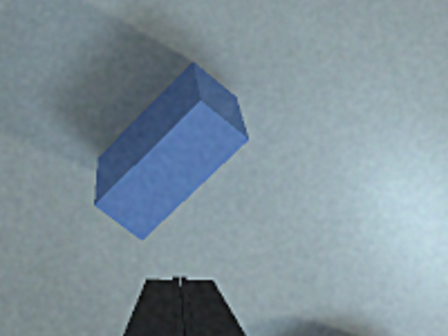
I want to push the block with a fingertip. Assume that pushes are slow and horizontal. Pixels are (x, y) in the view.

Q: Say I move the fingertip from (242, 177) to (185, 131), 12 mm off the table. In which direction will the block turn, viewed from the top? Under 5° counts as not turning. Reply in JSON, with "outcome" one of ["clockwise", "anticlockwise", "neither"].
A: {"outcome": "anticlockwise"}

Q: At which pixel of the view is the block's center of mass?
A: (168, 149)

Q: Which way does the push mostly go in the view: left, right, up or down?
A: left
